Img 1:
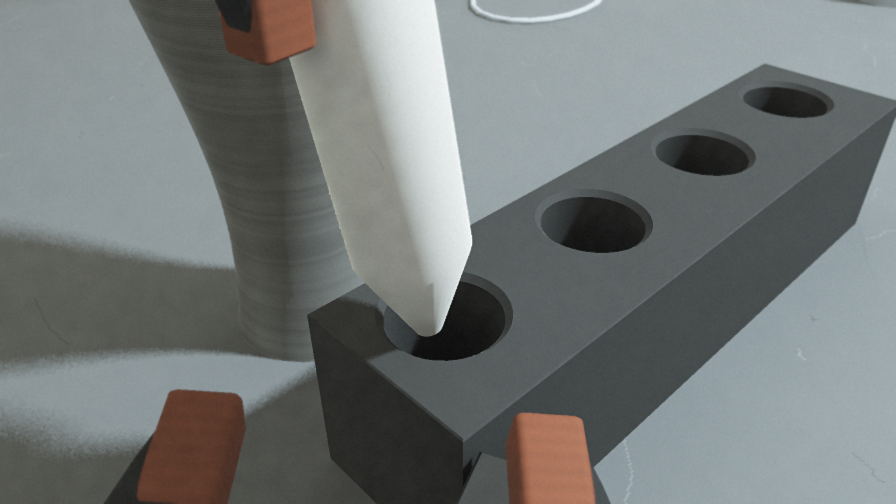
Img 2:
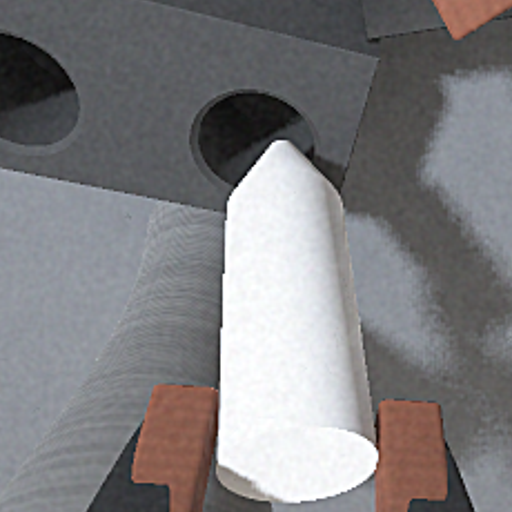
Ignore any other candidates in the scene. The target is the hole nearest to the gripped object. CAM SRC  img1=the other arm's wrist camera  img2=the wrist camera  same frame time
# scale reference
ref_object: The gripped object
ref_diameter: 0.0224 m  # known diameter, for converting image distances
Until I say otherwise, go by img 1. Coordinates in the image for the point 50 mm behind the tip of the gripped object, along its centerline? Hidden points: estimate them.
(376, 98)
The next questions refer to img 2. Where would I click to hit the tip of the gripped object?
(282, 150)
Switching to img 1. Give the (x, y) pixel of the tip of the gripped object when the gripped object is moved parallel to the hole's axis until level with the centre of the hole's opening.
(428, 328)
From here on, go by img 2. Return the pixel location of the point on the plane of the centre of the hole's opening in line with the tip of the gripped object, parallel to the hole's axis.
(282, 149)
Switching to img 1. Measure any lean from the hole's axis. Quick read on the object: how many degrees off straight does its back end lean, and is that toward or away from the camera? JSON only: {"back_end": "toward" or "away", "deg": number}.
{"back_end": "toward", "deg": 3}
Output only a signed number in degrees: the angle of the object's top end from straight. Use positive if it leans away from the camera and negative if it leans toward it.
-3
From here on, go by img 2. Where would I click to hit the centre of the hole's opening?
(255, 149)
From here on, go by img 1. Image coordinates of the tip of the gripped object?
(428, 326)
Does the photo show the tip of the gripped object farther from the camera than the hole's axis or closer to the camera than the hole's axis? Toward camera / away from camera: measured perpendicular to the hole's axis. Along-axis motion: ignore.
closer
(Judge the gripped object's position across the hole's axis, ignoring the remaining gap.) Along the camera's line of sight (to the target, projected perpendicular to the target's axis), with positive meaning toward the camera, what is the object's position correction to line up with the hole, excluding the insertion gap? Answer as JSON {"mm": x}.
{"mm": -4.8}
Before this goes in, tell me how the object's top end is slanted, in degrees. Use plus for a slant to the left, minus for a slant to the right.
+8°
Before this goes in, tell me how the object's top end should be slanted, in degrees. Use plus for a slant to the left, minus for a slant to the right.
-8°
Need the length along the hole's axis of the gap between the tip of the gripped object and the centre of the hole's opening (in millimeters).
0.5 mm
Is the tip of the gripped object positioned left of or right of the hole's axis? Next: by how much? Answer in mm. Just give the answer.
left, 3.2 mm
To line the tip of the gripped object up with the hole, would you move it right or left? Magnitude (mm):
right, 3.2 mm
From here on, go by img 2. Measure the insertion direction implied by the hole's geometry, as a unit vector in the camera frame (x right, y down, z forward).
[0.00, -0.66, 0.75]
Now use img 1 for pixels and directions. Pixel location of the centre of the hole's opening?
(443, 312)
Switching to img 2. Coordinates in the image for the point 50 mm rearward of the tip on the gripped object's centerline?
(292, 338)
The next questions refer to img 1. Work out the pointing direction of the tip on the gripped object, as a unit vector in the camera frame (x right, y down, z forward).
[0.15, 0.77, 0.62]
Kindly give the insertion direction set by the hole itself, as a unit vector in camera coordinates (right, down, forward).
[0.01, 0.81, 0.59]
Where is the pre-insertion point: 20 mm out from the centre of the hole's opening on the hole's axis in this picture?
(442, 231)
